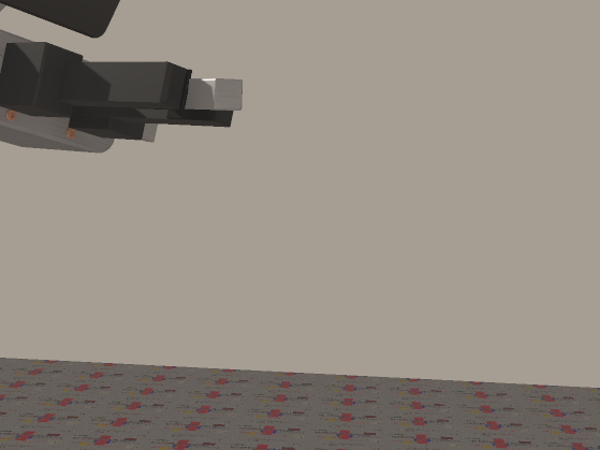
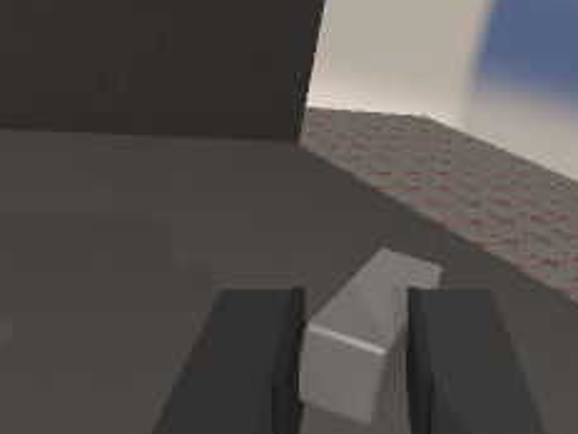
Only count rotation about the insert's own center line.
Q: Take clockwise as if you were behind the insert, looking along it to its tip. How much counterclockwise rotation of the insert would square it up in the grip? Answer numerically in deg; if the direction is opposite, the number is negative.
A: 13

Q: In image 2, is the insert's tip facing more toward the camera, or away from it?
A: Away

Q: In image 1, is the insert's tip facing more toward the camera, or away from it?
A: Toward

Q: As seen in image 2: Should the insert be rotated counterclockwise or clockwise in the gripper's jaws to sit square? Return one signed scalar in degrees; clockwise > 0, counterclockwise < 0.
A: -13
